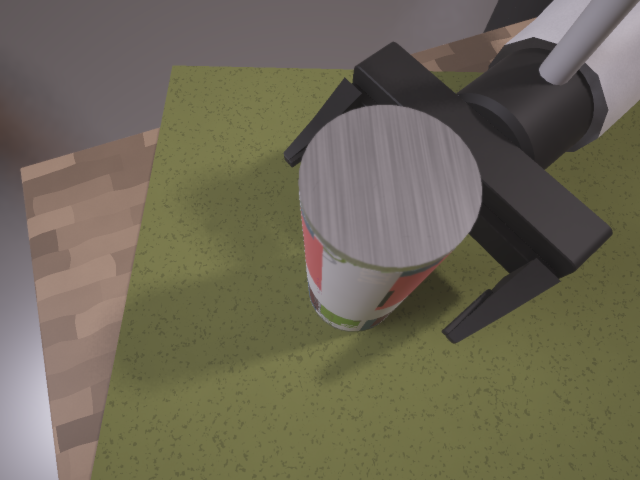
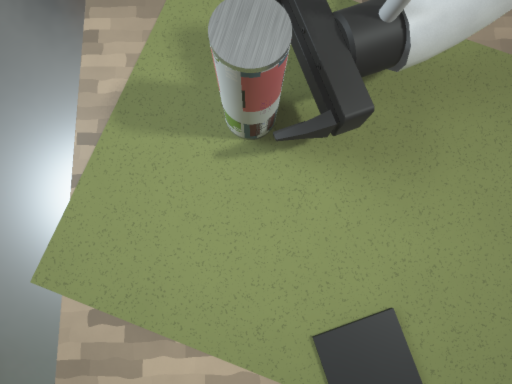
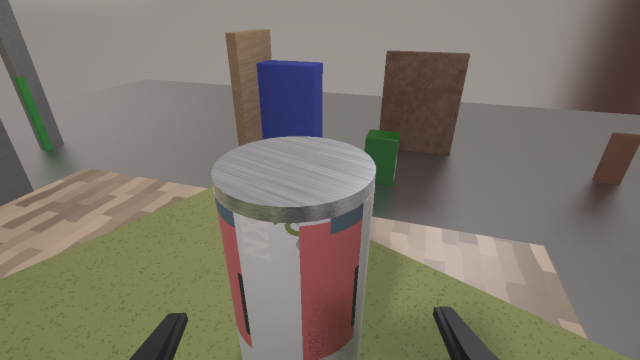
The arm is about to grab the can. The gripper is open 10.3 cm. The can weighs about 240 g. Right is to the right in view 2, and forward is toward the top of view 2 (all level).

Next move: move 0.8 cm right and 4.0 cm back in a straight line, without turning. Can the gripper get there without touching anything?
No
